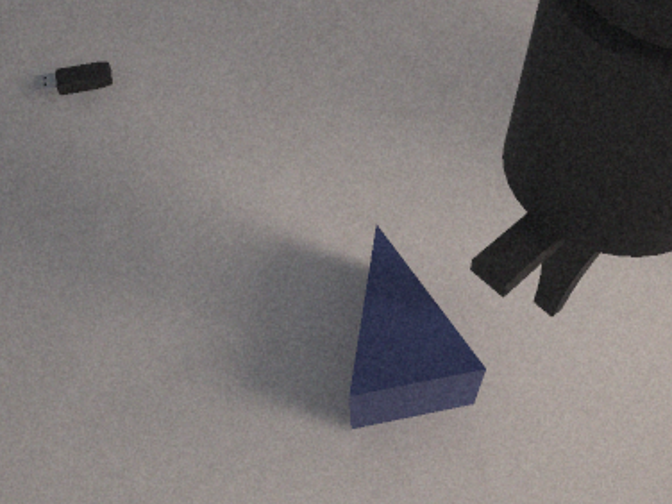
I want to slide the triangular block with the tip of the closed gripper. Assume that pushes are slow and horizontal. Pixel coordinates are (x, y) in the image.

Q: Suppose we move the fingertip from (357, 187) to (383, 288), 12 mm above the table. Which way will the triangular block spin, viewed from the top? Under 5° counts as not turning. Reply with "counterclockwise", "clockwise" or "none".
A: none

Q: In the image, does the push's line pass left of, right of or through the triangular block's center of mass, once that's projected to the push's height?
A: Through it

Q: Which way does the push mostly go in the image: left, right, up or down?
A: down
